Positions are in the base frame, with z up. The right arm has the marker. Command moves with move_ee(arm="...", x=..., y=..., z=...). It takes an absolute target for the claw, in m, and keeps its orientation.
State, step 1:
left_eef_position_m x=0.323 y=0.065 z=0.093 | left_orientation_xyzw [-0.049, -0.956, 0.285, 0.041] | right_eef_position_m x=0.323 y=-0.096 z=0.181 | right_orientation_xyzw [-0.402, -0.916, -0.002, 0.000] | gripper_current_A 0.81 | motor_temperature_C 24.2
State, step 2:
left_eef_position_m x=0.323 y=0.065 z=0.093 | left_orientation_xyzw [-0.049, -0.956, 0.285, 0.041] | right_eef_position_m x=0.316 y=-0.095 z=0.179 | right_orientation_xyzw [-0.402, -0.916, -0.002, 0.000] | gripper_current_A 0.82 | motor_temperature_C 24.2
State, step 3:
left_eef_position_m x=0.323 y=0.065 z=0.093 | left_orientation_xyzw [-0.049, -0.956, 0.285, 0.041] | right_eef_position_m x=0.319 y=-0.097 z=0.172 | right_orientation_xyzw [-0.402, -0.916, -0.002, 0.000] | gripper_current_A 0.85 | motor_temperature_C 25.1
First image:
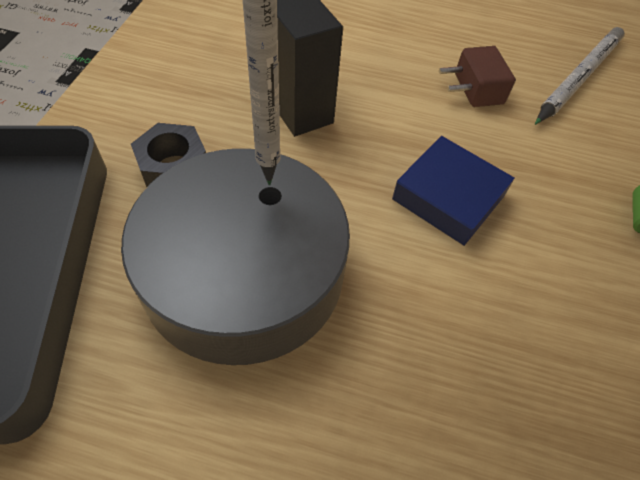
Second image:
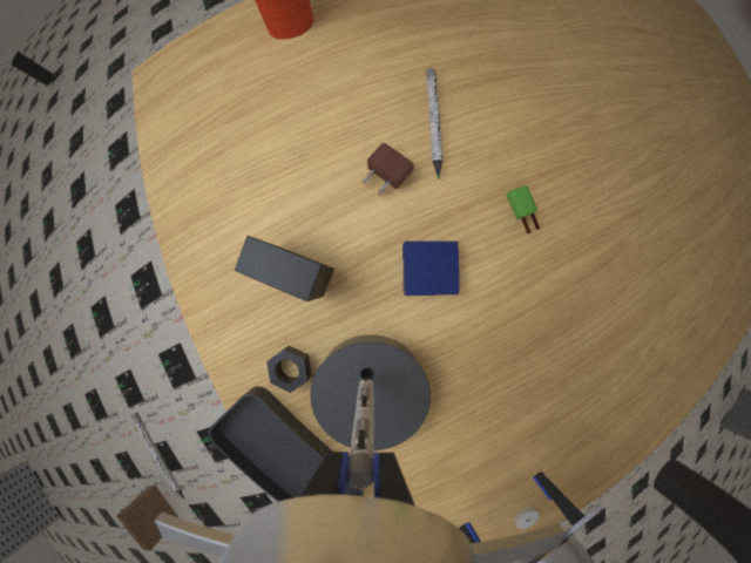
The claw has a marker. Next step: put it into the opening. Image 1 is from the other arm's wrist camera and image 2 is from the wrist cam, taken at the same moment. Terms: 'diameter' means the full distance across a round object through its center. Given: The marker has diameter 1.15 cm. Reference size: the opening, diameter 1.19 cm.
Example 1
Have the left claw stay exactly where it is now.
move_ee(arm="left", x=0.323, y=0.065, z=0.093)
